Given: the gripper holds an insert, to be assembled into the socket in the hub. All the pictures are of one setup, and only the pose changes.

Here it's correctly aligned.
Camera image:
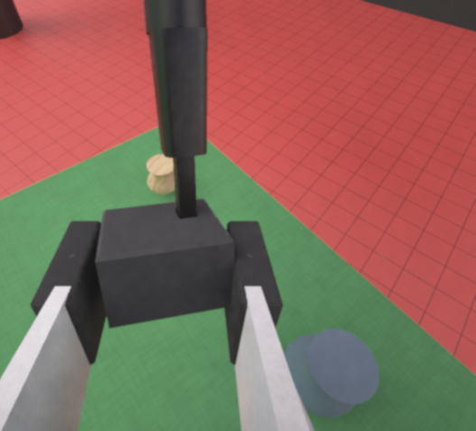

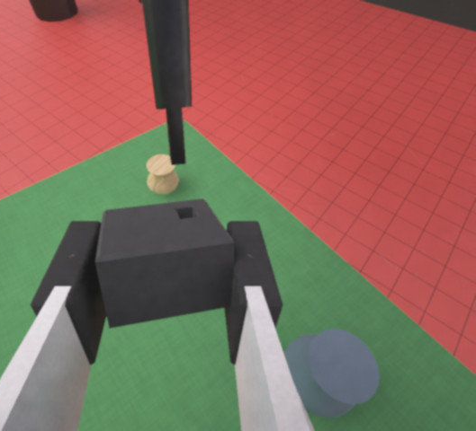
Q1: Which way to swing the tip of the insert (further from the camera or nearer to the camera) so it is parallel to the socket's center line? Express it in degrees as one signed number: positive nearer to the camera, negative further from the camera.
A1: 1
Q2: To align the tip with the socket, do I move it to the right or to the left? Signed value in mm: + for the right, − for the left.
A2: 1.3
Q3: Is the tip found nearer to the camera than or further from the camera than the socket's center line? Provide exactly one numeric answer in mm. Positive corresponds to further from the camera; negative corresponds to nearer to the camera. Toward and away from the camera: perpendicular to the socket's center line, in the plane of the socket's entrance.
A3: 15.0
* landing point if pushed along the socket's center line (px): [179, 190]
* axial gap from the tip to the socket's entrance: 8.0 mm

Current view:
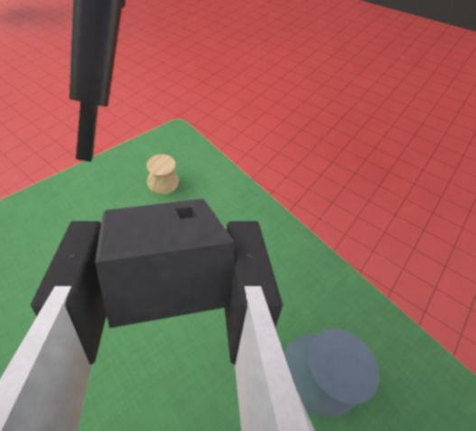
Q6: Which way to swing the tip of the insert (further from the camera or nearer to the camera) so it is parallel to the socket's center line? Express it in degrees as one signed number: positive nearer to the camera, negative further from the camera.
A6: 0
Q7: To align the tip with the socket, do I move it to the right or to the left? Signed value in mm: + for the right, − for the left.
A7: 22.6
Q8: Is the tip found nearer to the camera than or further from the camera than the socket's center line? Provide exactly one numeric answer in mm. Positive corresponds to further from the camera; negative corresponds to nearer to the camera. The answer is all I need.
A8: 18.5
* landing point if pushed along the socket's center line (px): [91, 195]
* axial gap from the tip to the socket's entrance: 10.4 mm

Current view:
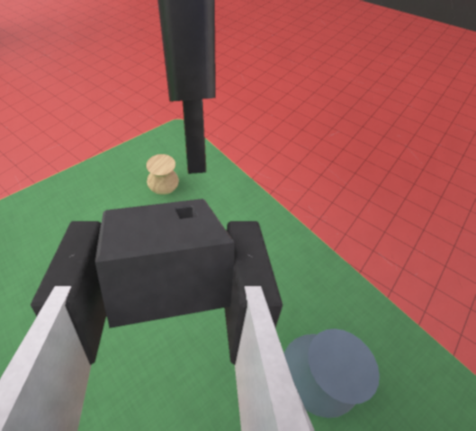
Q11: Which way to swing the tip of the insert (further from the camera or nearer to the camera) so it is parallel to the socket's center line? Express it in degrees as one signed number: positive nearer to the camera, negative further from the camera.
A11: -2
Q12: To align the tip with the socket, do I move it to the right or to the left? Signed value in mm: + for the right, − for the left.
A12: -2.7
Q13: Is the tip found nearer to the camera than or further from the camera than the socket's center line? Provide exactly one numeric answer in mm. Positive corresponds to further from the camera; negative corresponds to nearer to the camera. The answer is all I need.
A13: -1.8
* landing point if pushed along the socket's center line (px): [198, 214]
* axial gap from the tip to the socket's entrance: 10.4 mm
